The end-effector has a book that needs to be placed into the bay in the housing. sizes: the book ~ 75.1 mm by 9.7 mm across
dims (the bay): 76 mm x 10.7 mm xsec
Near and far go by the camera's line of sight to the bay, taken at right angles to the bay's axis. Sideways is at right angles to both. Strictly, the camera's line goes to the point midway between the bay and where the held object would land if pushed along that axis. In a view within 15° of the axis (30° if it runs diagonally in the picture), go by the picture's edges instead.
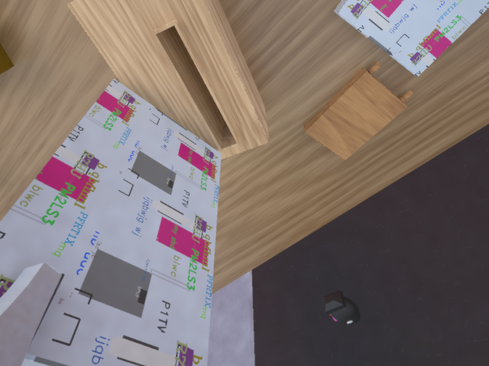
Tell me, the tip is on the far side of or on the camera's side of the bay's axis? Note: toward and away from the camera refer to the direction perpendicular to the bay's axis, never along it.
far side
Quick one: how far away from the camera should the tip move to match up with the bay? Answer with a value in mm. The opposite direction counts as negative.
-24.5
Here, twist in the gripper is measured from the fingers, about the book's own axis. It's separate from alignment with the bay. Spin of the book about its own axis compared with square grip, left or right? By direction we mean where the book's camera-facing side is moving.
left
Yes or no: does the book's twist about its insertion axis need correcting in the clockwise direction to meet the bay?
Yes
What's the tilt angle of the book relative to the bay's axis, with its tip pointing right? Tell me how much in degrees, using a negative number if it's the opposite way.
-1
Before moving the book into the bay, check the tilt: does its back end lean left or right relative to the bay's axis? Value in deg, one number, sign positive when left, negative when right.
-1
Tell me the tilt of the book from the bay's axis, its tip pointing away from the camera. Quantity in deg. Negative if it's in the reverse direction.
-1
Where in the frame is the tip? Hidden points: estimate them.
(167,123)
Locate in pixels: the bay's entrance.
(200,94)
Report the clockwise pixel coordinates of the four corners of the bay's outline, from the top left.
(155,34), (174,25), (236,143), (221,149)
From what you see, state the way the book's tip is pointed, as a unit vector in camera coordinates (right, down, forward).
[0.00, -0.58, 0.81]
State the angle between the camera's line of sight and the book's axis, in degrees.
33
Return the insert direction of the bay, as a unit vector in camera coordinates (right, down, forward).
[0.01, -0.57, 0.82]
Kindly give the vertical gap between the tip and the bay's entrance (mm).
1.0
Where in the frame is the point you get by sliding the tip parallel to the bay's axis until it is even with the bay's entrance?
(167,122)
